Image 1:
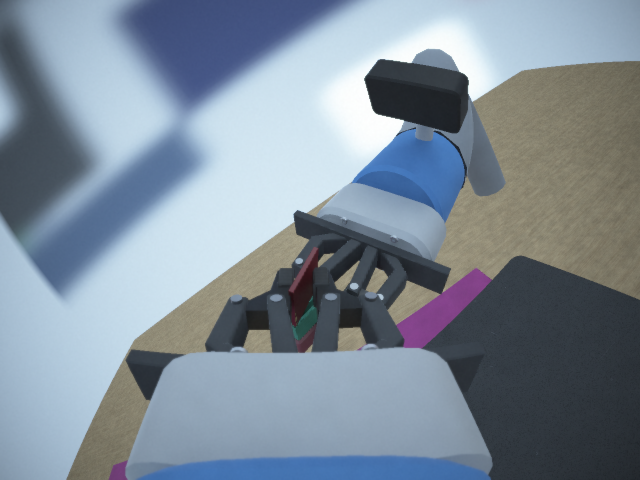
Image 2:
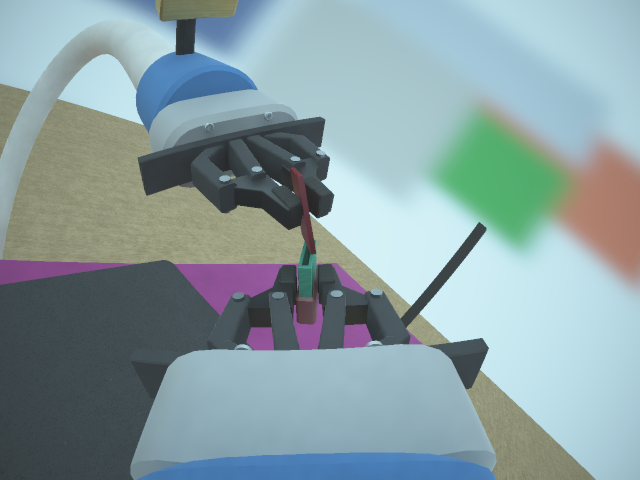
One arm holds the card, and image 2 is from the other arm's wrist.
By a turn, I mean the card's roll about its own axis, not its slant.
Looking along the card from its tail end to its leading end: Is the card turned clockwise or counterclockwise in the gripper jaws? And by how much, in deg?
Clockwise, 26 degrees
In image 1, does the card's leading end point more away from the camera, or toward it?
Away
